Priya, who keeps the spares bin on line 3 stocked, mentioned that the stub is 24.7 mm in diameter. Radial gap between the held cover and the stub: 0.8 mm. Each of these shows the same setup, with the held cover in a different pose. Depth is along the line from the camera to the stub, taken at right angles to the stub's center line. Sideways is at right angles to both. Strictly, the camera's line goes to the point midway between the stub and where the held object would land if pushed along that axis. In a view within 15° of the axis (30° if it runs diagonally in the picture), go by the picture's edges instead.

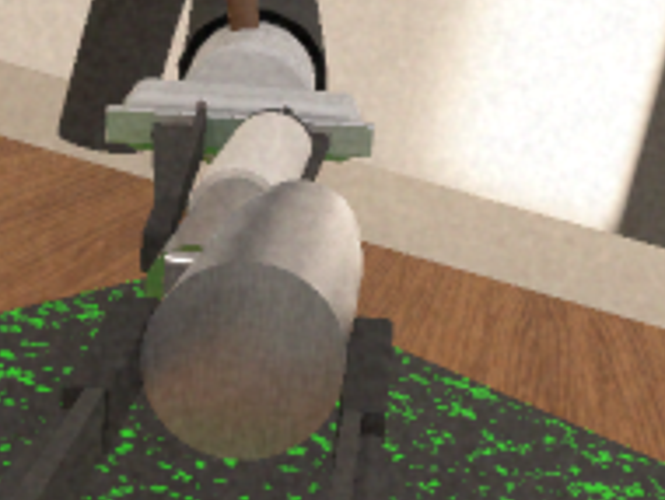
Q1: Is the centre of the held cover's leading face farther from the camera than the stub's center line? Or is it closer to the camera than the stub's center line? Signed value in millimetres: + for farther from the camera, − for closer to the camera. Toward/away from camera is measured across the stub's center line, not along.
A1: -25

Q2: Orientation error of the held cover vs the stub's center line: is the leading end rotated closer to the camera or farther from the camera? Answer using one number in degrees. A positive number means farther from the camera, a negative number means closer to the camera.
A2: 7
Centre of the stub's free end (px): [193, 290]
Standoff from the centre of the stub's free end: 4 mm

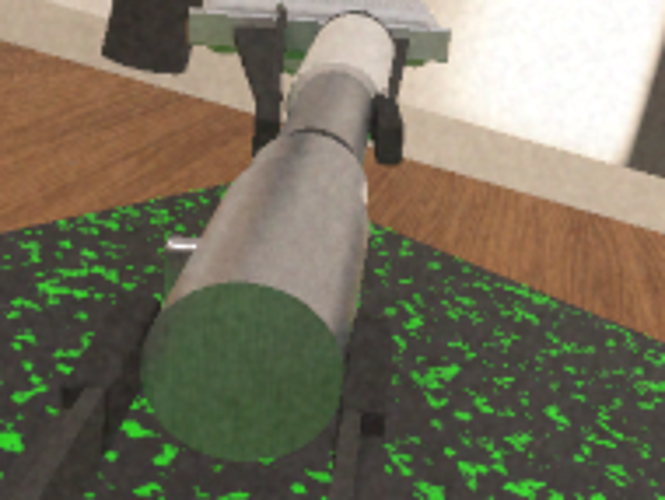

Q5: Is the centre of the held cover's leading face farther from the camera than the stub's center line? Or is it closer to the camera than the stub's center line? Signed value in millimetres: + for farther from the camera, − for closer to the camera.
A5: 0

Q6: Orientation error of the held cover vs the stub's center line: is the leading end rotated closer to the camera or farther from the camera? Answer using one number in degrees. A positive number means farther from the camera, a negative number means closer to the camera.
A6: 0
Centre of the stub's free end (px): [312, 172]
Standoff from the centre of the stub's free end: 12 mm

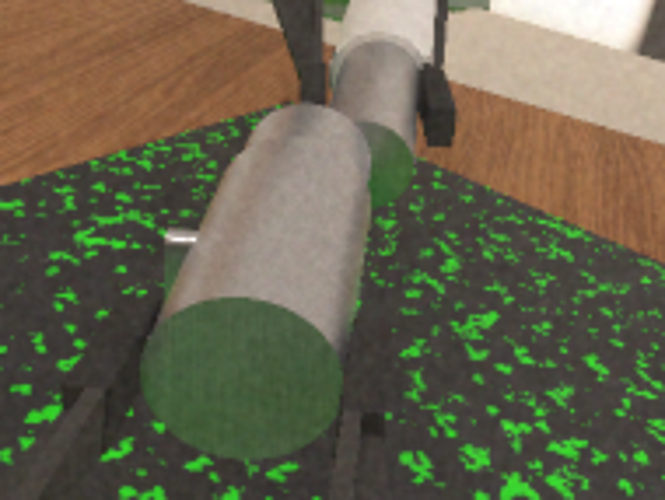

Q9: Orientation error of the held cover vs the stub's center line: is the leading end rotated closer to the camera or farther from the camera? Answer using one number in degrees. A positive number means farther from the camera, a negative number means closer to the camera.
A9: 0
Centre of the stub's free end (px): [363, 165]
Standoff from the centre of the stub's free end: 1 mm

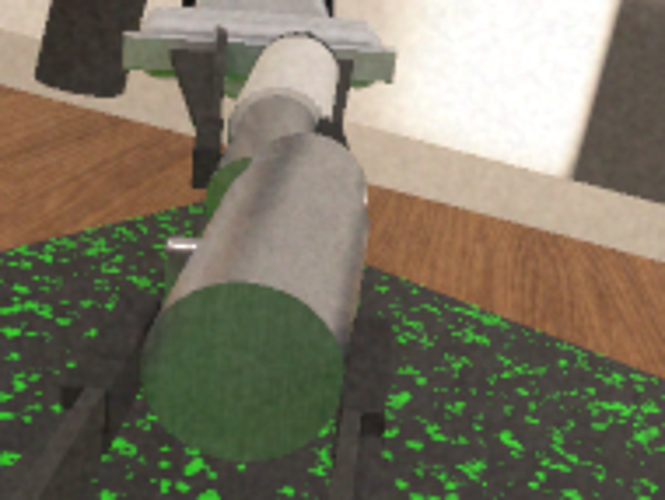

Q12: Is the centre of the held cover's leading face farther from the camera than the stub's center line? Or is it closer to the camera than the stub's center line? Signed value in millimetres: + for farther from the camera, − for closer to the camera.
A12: -7

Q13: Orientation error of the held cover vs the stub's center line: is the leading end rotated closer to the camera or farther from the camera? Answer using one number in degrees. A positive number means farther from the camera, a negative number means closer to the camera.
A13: -2
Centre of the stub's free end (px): [255, 203]
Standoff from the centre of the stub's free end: 2 mm

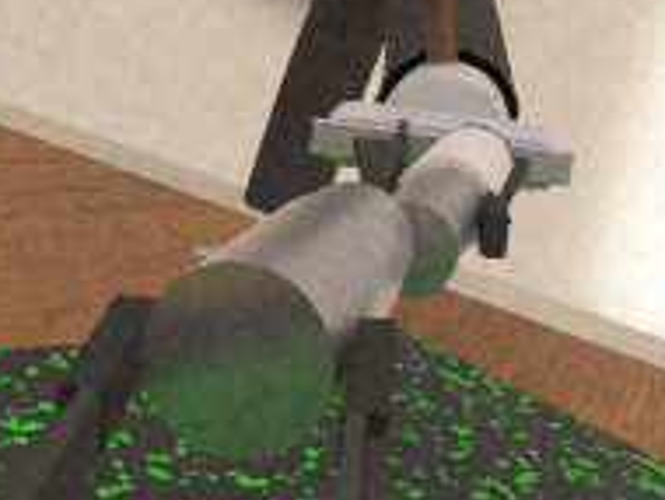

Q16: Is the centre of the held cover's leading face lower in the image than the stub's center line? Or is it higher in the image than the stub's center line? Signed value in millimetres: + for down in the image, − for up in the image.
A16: -2

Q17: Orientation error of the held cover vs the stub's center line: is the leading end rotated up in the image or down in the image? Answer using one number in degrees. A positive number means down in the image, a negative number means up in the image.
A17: 0
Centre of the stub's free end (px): [409, 250]

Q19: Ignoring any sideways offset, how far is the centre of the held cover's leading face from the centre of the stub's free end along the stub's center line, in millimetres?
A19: Hard to tell at this size: roughly 0 to 23 mm. A closer look would settle it.

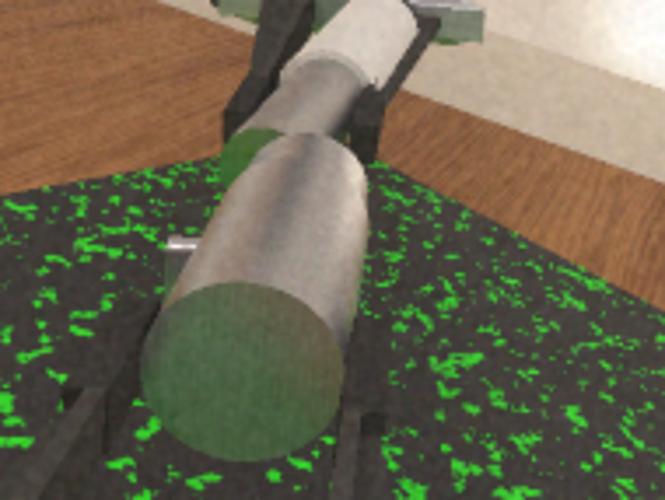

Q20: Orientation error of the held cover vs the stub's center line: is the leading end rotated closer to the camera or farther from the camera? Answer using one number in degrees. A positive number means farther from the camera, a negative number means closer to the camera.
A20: 8
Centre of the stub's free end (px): [265, 172]
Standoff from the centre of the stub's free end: 3 mm
